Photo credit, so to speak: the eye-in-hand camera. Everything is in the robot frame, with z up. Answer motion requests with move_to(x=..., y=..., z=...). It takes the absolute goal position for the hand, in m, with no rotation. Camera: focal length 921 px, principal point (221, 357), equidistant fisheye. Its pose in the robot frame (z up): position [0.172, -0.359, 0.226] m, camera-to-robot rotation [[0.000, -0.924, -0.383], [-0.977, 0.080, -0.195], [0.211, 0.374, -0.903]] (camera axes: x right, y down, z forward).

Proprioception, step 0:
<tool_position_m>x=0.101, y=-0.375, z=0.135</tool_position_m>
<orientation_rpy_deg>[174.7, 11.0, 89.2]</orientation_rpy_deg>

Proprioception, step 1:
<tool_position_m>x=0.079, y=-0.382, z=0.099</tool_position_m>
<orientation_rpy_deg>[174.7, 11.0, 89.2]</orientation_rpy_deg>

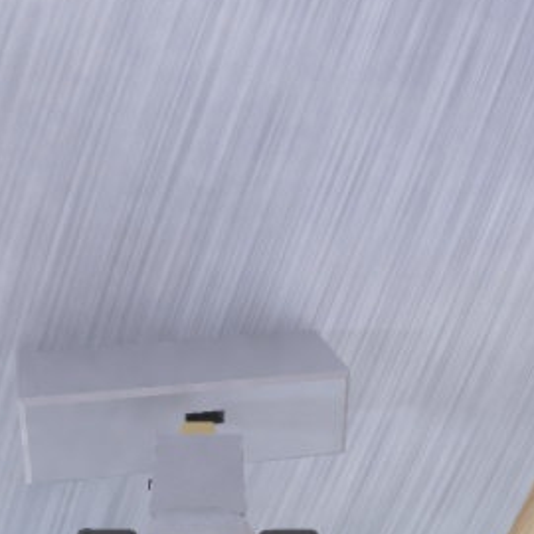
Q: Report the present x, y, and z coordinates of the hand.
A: x=0.079, y=-0.382, z=0.099
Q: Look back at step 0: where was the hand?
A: x=0.101, y=-0.375, z=0.135
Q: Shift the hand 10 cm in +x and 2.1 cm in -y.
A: move_to(x=0.179, y=-0.403, z=0.099)
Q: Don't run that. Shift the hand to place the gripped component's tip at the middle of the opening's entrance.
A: move_to(x=0.076, y=-0.385, z=0.091)
